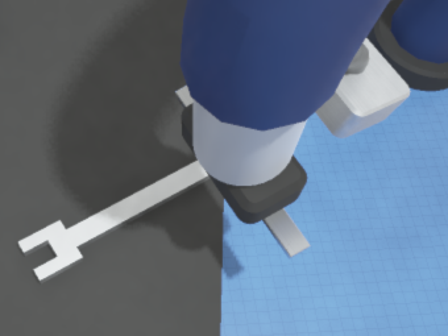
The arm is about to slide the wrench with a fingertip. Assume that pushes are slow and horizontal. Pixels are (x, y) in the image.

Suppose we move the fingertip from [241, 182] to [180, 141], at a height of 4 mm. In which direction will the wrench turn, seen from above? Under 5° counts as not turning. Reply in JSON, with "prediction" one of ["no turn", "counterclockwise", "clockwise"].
{"prediction": "counterclockwise"}
